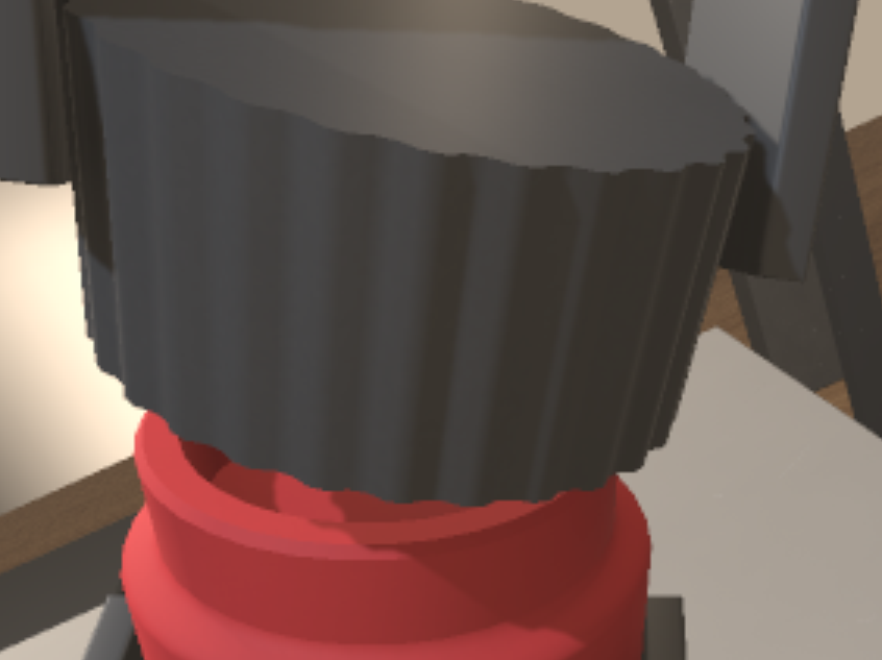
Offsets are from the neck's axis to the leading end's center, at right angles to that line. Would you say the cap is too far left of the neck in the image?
No
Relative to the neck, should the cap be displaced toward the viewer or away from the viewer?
Away from the viewer
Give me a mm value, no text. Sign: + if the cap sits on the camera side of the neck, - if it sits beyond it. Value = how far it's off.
3.3
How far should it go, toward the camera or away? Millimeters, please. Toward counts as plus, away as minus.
-3.3 mm
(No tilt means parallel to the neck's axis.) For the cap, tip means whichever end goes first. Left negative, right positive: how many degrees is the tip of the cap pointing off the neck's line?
-10°
